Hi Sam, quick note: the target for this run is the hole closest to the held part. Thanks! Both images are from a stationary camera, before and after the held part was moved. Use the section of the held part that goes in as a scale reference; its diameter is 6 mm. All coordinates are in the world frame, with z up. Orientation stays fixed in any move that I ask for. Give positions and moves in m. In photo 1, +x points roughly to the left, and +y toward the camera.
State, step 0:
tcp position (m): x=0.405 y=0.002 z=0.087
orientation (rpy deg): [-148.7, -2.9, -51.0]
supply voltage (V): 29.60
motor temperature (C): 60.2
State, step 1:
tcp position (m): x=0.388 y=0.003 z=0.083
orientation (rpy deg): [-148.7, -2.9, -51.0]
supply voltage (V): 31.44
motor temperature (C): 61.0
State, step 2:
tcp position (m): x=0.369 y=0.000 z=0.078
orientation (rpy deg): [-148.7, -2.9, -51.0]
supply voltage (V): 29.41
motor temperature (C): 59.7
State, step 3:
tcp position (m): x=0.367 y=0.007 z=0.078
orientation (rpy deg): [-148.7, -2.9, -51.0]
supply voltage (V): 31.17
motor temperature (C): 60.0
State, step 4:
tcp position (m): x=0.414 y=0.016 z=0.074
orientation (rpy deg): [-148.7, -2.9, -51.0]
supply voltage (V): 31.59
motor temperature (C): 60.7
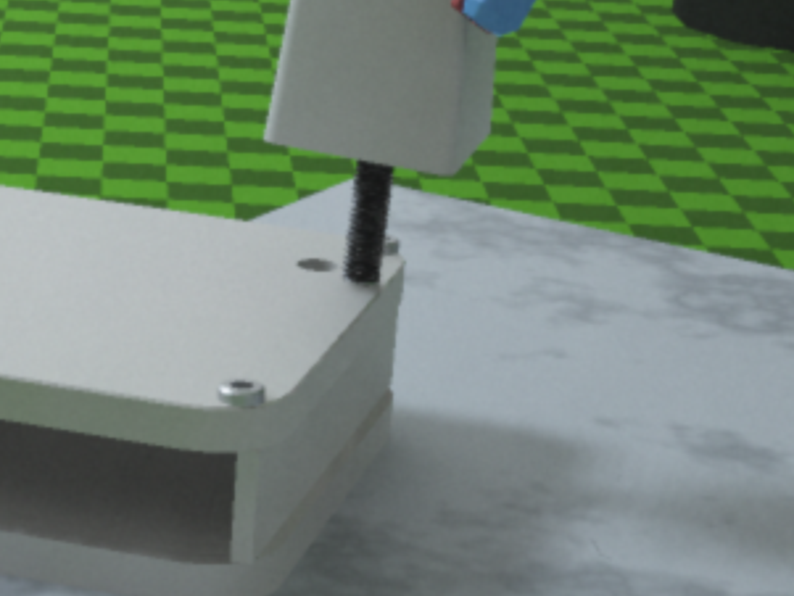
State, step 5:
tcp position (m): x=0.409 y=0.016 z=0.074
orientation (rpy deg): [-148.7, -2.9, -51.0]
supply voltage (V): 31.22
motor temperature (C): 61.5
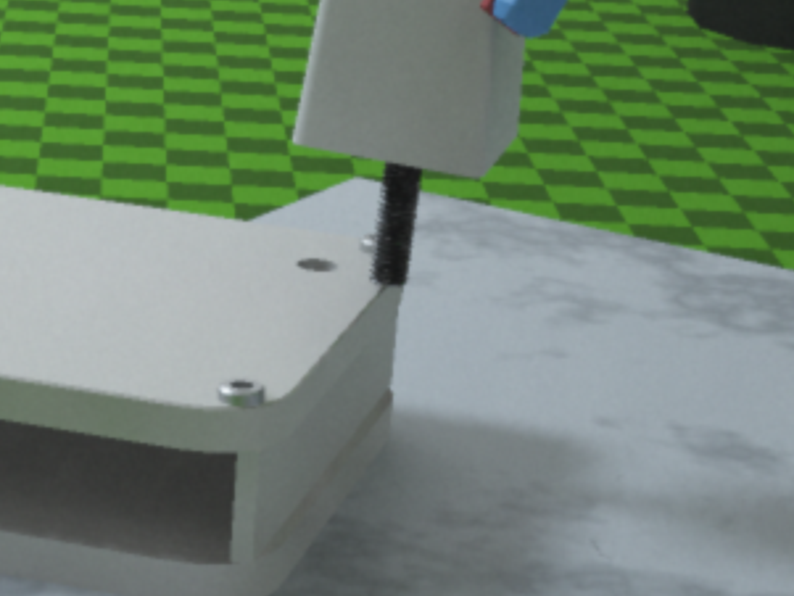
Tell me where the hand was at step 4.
x=0.414 y=0.016 z=0.074
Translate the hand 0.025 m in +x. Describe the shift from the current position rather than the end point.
x=0.025 y=0.000 z=0.000
